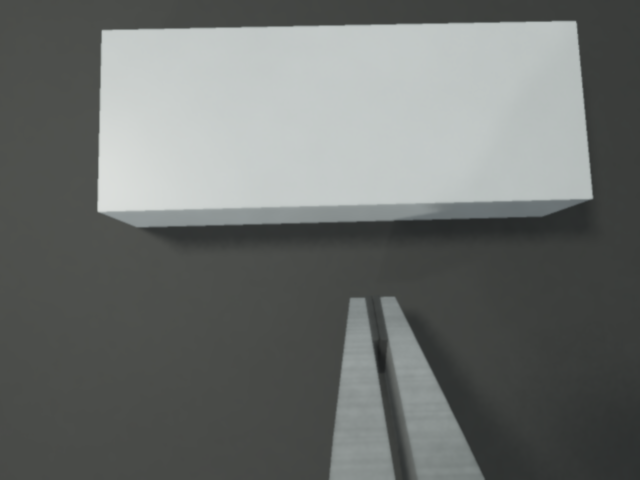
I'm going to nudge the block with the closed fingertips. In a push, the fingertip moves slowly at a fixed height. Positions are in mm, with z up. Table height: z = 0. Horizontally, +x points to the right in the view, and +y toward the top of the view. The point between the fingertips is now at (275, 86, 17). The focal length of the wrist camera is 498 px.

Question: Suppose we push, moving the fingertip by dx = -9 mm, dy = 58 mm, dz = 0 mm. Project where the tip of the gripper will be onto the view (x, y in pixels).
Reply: (342, 133)

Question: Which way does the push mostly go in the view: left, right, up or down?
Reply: up

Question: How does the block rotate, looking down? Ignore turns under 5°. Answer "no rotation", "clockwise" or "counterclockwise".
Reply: no rotation
